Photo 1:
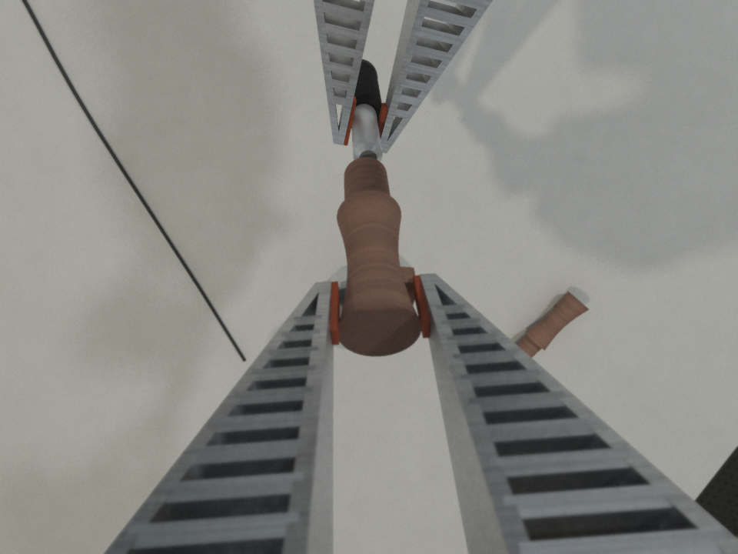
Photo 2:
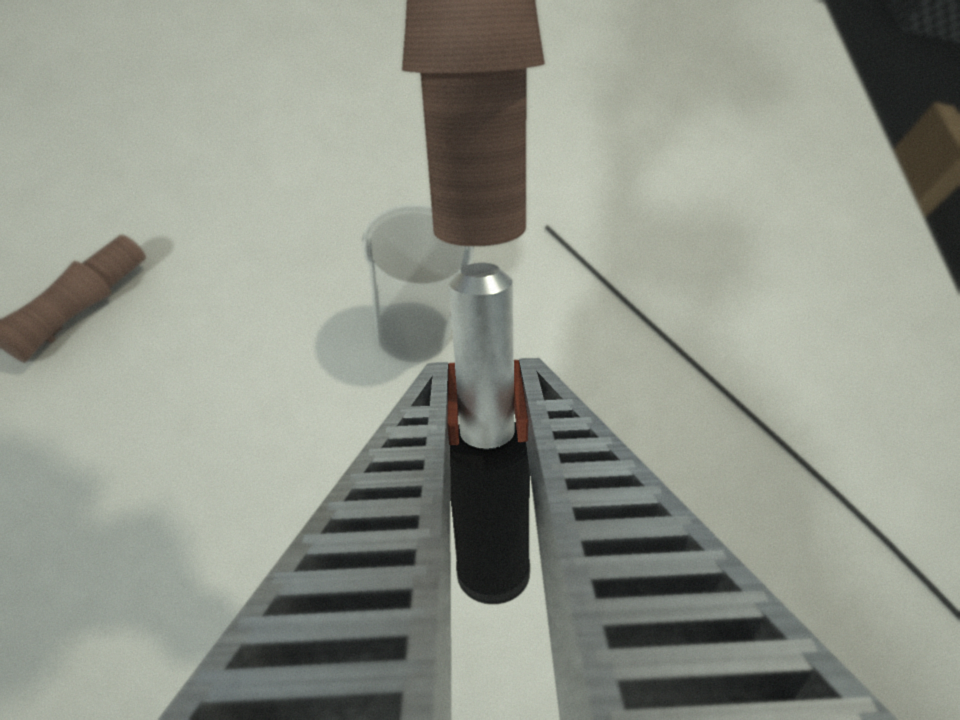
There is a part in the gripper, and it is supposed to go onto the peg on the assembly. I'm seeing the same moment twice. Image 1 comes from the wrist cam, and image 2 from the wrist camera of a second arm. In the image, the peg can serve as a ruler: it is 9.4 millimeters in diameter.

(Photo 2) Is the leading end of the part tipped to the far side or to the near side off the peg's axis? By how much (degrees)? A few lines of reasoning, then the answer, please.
If it were straight, the part would be seen about 72° from end-on
It's seen about 72° from end-on
Its back end leans 72 - 72 = 0°
So: 0°
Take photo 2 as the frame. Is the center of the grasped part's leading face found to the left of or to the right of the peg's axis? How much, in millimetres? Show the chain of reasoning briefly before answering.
Leading end at [479, 231], peg at [480, 269]
Gap along the axis ≈ 4.5 mm
Pushed straight on, it lands at [481, 260]
Its miss has a component of 1.2 px right
Scale that way ≈ 6.77 px/mm
Offset = 1.2 / 6.77 = 0.2 mm
So: Right, 0.2 mm
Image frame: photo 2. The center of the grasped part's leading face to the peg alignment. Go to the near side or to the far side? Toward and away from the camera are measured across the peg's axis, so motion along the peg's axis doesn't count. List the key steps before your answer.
Photo 2: leading end at [479, 231], peg at [480, 269]
Photo 1: leading end at [365, 176], peg at [368, 158]
Let g be the gap along the axis, d the offset away from photo 2's camera, and s the offset to the right in photo 2
s ≈ 0.2 mm
In photo 2 it looks 5.6 mm out along the axis: 0.93 g + 0.37 d = 5.6
In photo 1 it looks 5.2 mm out along the axis: 0.5 g + 0.82 d - 0.29 s = 5.2
Solving: g = 4.6 mm, d = 3.6 mm
So: Near side
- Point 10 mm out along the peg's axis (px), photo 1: [369, 175]
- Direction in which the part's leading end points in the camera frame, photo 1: [-0.05, -0.70, 0.71]
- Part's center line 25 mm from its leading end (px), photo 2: [472, 34]
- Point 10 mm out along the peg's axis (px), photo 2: [477, 200]
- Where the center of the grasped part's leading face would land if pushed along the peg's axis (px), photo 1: [364, 168]
